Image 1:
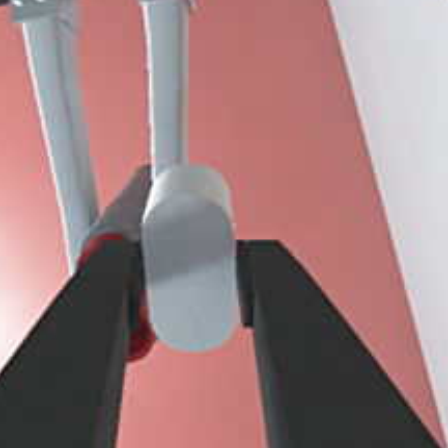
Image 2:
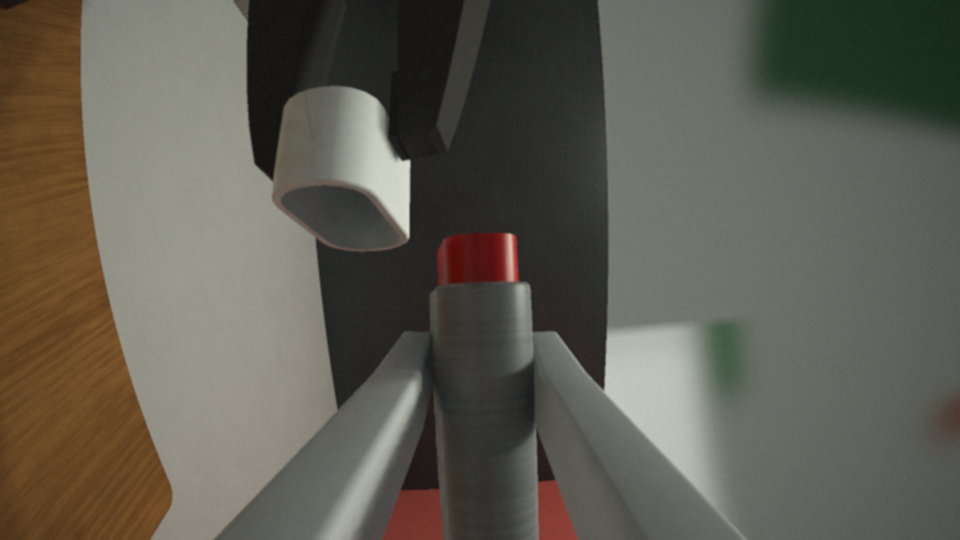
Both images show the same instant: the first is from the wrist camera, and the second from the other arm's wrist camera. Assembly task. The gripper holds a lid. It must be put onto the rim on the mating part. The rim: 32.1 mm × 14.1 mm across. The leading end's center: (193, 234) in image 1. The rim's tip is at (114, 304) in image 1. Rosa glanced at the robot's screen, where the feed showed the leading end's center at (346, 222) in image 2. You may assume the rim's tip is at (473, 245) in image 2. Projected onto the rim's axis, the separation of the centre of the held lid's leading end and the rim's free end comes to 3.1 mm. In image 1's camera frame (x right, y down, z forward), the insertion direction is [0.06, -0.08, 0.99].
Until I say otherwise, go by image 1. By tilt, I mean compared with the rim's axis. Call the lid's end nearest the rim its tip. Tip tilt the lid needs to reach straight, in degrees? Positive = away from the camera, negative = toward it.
+9°
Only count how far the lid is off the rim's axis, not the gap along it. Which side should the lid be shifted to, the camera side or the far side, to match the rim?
The far side, 25.3 mm.
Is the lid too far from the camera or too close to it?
Too close to the camera, by 25.3 mm.
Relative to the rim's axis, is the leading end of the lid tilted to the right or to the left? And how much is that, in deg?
left, 4°
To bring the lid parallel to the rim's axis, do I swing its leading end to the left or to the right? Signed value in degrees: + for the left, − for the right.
-4
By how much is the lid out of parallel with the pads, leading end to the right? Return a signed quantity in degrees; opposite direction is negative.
2
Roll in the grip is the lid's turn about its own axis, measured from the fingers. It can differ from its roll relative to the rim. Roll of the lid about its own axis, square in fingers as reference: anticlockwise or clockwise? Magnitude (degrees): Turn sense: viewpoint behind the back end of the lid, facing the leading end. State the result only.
anticlockwise, 3°
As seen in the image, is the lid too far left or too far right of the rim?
Too far right
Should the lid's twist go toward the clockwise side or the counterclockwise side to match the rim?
counterclockwise
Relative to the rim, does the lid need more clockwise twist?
No.
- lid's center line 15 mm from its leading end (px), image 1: (191, 269)
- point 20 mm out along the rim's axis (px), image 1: (94, 349)
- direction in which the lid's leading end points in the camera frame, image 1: [0.04, -0.25, 0.97]
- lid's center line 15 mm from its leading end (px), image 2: (350, 152)
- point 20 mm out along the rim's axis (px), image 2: (469, 156)
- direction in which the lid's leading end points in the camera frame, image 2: [0.04, 0.97, -0.26]
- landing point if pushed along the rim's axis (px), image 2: (346, 239)
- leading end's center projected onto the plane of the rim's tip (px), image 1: (193, 230)
